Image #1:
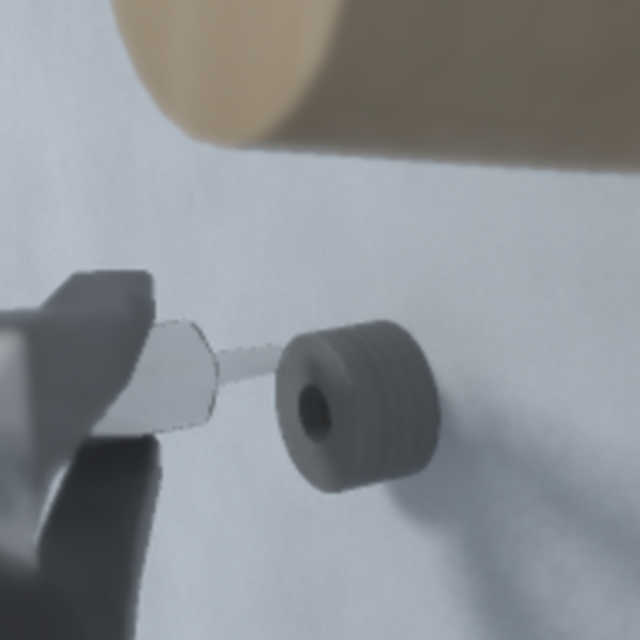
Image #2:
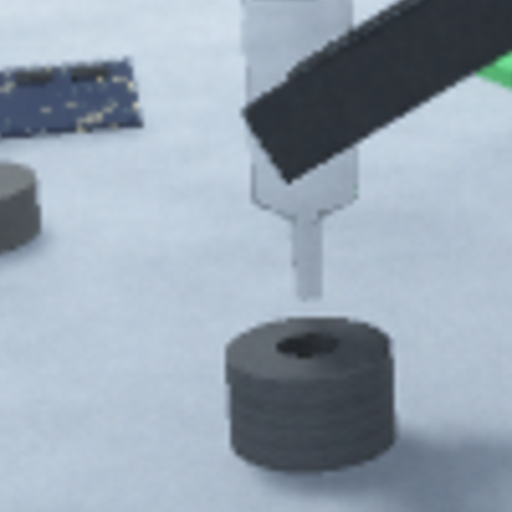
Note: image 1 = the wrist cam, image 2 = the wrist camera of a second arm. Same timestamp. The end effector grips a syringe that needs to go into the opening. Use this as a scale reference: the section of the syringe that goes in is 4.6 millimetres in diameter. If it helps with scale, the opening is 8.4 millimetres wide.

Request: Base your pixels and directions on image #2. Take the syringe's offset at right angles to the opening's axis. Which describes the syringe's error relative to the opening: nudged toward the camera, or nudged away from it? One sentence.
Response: It's nudged away from the camera.
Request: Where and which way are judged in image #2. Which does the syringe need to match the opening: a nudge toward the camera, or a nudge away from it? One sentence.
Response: It needs a nudge toward the camera.
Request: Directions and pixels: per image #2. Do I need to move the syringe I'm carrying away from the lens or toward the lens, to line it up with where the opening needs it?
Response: I need to move it toward the lens.
